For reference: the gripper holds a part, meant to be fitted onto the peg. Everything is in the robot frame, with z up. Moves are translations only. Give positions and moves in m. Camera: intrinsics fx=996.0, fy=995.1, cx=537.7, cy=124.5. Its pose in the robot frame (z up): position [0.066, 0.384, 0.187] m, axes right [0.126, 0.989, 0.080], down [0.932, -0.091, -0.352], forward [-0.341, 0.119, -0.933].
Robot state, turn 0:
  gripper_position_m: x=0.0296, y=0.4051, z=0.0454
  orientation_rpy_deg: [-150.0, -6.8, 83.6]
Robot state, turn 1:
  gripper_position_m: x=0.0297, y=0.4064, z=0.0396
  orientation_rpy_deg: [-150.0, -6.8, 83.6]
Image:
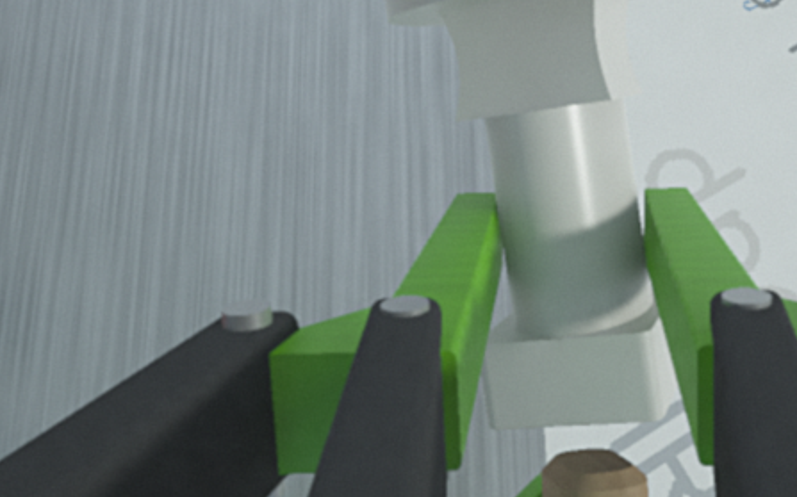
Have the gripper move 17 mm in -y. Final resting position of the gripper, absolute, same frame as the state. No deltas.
x=0.0297, y=0.3894, z=0.0396

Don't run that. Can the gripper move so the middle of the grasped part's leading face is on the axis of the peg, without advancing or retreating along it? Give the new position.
x=0.0301, y=0.4050, z=0.0411
